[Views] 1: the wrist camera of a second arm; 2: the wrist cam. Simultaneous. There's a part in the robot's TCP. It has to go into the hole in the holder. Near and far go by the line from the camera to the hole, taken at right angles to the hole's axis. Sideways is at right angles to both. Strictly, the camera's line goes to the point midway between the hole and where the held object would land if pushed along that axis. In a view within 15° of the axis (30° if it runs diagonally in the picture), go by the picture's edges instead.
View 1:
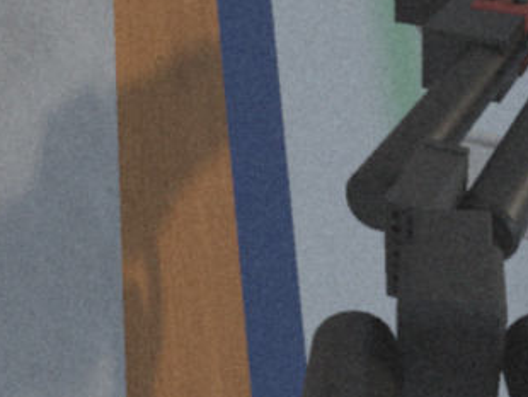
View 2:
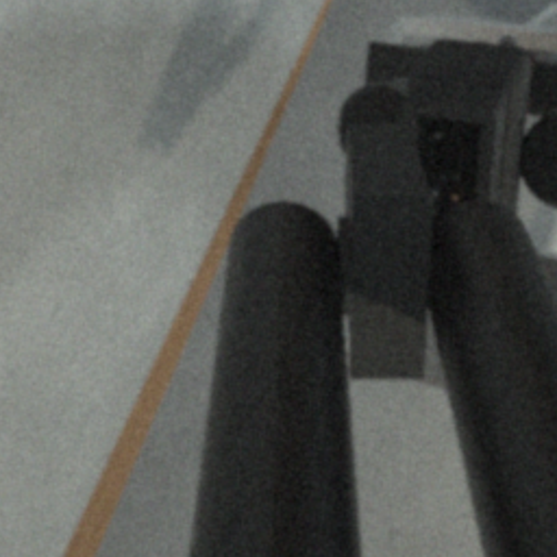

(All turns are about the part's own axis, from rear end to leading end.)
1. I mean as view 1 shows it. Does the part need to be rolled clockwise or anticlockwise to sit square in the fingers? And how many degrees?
0°
